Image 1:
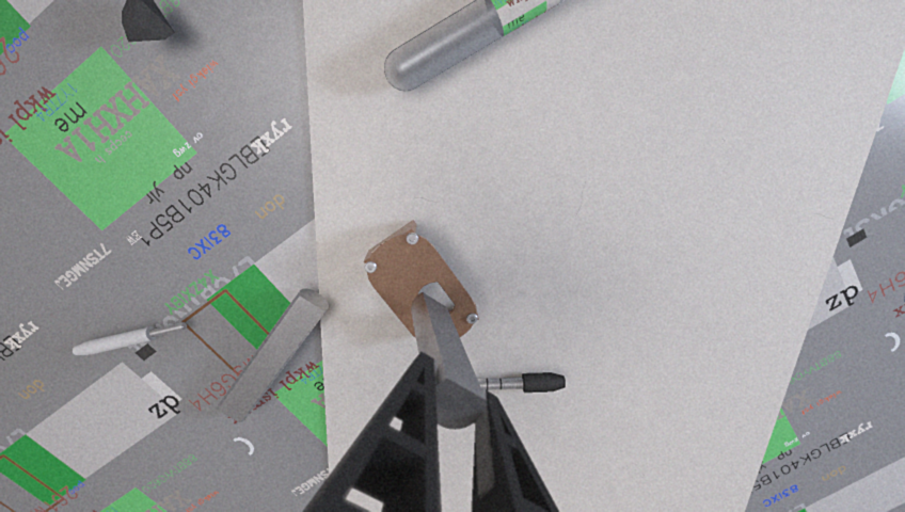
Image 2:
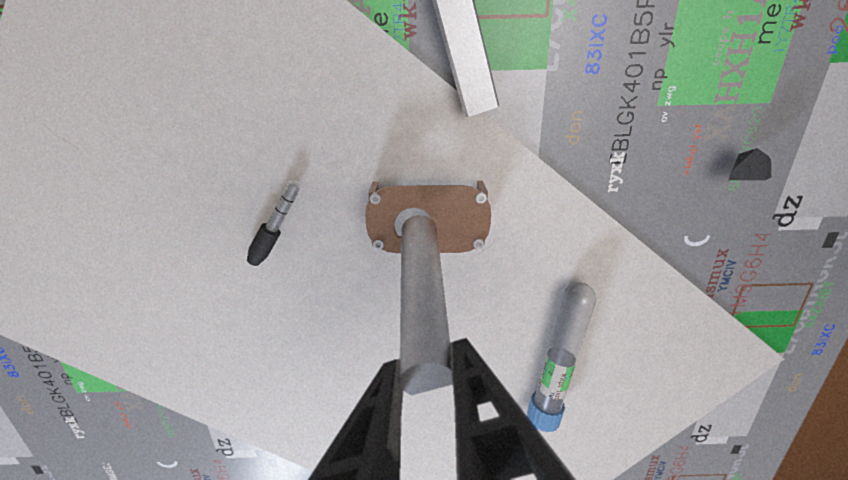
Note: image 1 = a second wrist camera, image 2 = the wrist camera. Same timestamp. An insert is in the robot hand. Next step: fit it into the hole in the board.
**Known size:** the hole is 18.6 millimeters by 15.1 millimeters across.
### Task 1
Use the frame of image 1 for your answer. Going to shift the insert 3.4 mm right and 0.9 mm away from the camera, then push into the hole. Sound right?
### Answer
No. Tilt the insert's tail end 6° left and 7° away from the camera, pivoting on its leading end. Roll it 20° clockwise, as seen from its tail end. Then make that move, and push it straight in.
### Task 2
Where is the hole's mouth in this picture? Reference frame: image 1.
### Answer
(436, 300)
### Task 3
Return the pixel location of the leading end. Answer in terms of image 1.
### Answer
(428, 307)
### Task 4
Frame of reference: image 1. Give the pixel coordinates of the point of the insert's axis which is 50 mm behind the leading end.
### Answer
(442, 353)
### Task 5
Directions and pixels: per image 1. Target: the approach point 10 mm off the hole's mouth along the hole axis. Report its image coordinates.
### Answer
(436, 309)
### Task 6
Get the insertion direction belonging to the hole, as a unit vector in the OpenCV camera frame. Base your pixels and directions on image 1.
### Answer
[-0.05, -0.32, 0.95]
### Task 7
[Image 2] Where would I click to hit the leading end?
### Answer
(419, 230)
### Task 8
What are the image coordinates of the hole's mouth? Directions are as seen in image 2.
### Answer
(413, 226)
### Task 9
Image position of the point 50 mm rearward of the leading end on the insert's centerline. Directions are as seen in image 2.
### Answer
(423, 305)
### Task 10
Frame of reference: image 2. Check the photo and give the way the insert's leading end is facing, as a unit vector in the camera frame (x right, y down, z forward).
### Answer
[-0.05, -0.57, 0.82]
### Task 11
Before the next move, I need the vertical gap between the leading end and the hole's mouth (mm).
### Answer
9.7 mm
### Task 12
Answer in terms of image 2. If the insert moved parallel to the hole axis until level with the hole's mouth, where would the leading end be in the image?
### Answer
(419, 222)
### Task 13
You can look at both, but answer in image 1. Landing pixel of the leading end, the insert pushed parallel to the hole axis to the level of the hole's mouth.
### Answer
(429, 299)
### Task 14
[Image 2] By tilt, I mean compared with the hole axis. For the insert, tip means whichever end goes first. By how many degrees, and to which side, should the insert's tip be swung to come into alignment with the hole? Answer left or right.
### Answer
2 degrees, right
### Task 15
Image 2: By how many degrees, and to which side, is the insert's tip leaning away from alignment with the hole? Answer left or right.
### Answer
2 degrees, left
